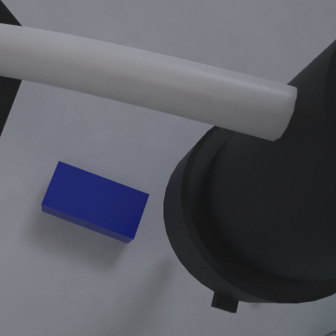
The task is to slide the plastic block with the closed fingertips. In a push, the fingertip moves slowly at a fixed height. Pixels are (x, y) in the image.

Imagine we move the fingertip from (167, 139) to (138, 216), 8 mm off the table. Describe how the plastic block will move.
It slides, and turns clockwise by about 25° (seen from above).
